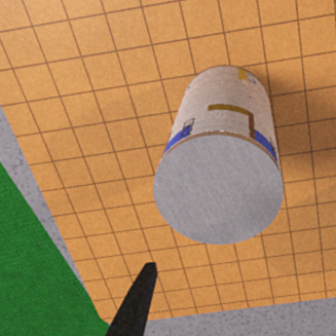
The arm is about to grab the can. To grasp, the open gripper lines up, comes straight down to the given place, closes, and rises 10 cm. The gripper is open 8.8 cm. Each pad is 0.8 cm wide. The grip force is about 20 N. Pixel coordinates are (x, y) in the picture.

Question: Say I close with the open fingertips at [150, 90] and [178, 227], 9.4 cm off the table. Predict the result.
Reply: A finger catches its edge, and pushes it aside.
